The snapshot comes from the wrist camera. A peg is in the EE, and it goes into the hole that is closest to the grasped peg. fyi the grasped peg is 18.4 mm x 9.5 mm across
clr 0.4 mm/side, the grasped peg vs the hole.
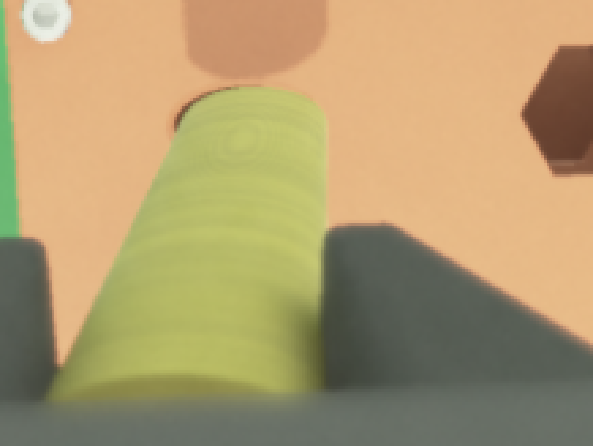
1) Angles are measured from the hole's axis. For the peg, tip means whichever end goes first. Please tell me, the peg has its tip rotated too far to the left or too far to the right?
Too far to the right.
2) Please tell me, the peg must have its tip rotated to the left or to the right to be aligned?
To the left.
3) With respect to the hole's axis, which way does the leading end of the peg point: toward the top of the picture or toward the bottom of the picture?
Up
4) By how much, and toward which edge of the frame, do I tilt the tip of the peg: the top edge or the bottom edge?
9° toward the bottom edge
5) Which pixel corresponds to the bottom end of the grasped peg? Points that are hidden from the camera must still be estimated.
[254, 124]
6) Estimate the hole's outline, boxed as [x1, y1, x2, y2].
[174, 85, 314, 163]
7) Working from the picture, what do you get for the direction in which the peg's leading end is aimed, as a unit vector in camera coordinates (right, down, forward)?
[0.09, -0.40, 0.91]
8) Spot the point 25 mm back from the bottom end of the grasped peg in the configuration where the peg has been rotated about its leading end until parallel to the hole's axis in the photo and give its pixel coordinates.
[267, 138]
